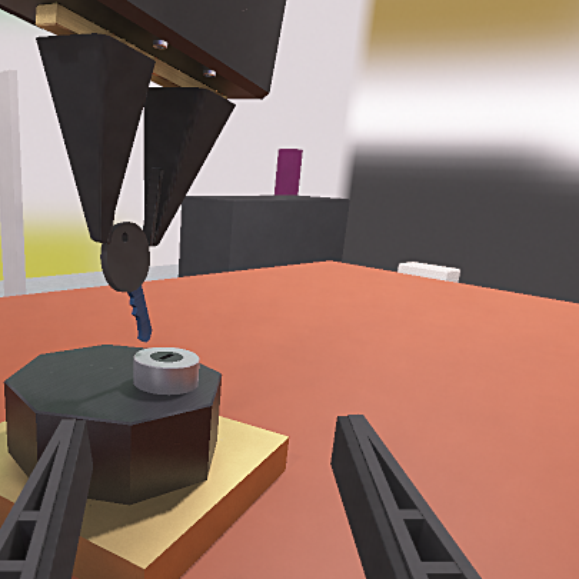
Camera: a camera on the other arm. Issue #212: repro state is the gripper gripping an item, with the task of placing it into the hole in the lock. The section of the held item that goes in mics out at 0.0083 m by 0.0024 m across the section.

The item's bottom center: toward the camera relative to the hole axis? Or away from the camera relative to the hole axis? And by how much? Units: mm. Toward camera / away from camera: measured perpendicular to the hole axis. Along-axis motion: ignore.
away, 5.6 mm

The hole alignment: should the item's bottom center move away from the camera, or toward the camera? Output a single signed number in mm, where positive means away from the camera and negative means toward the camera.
-5.6

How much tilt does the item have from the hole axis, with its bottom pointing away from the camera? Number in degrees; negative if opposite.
9.2

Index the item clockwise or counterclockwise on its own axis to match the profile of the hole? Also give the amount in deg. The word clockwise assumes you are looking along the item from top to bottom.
Unclear from this view: somewhere between 5.0° clockwise and 30.0° counterclockwise. I'd look again from closer, or from another side.

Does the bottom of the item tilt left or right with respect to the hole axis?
right

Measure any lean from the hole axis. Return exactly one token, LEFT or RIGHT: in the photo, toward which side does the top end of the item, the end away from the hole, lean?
LEFT

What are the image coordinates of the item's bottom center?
[146, 340]

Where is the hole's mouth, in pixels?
[166, 356]

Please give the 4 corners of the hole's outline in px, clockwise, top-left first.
[158, 358], [169, 353], [174, 354], [163, 359]

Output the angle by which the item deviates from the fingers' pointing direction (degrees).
24.1°

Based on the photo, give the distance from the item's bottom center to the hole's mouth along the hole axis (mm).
5.1 mm

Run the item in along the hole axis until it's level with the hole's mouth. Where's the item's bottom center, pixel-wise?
[145, 351]

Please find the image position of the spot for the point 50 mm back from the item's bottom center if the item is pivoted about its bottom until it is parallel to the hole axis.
[149, 222]
